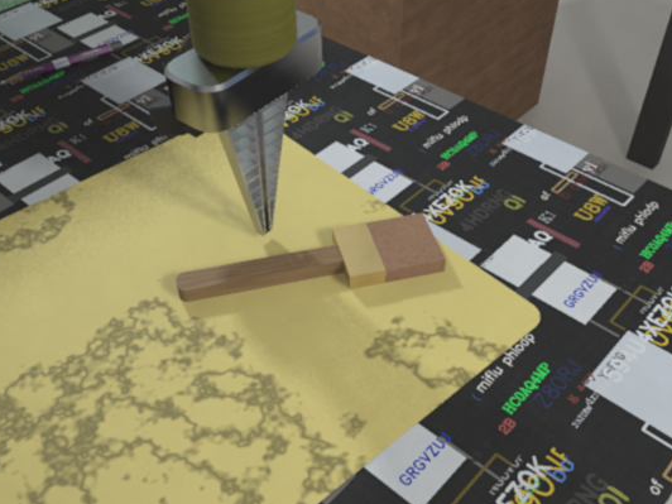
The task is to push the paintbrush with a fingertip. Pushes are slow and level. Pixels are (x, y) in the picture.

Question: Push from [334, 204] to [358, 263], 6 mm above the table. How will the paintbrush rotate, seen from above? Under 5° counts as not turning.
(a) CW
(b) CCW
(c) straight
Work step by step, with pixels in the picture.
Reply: In the picture, it goes mostly down.
The center of mass is at [339, 258].
The push's line passes right of the center of mass.
Pushing down, right of the center of mass, turns it clockwise.
Answer: a
